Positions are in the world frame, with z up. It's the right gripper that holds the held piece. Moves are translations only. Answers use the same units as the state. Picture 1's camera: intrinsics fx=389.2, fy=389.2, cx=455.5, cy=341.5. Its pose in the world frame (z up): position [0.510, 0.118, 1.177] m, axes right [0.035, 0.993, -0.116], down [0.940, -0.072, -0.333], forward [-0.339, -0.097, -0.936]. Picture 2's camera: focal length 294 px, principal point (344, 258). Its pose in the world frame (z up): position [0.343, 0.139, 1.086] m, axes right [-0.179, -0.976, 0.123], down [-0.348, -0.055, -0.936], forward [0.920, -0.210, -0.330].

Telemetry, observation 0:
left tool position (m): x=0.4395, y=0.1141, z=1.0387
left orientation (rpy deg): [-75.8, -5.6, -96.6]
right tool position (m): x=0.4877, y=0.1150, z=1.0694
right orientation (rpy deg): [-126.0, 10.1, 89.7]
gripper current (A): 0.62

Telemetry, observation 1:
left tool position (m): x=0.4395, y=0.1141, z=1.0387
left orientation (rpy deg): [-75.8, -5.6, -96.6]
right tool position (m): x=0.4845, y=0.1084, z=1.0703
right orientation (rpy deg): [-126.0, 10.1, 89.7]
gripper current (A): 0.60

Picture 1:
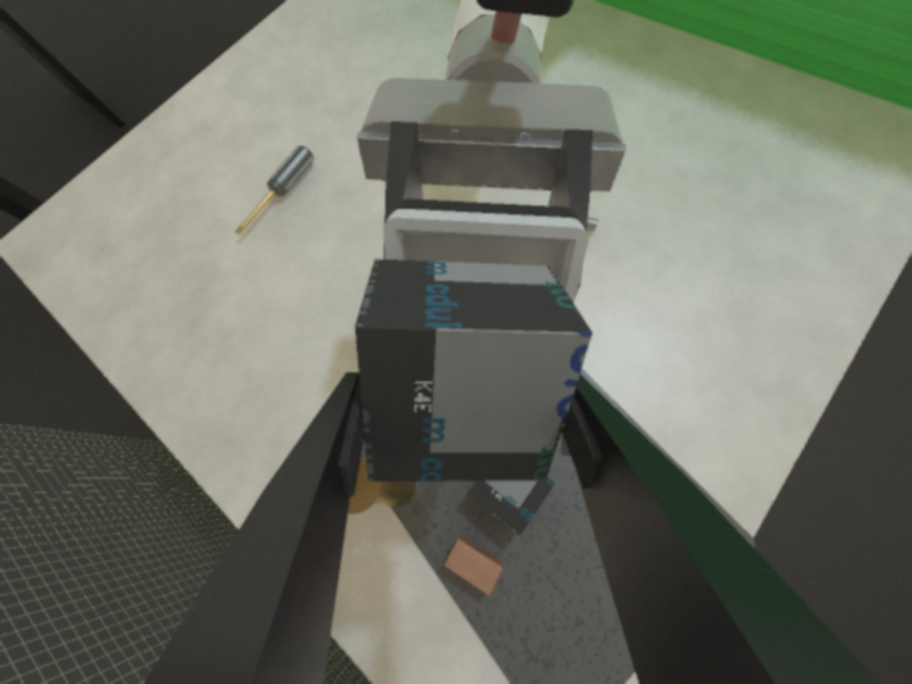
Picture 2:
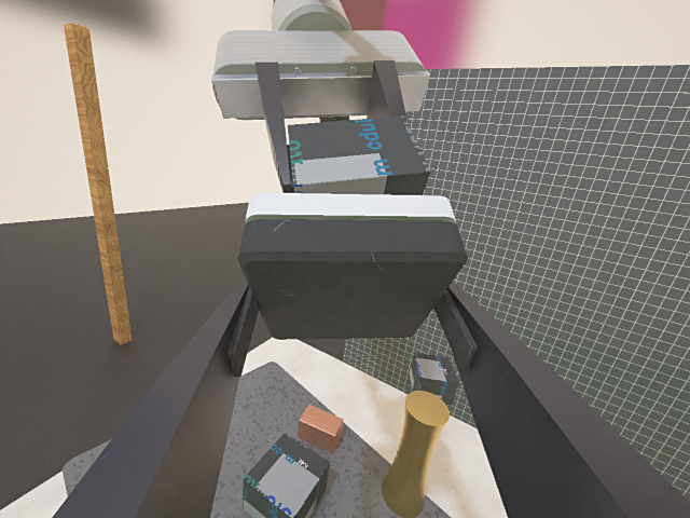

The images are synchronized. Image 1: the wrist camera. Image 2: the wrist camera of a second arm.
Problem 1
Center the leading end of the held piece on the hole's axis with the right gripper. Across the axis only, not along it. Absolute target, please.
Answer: x=0.4855, y=0.1148, z=1.0693
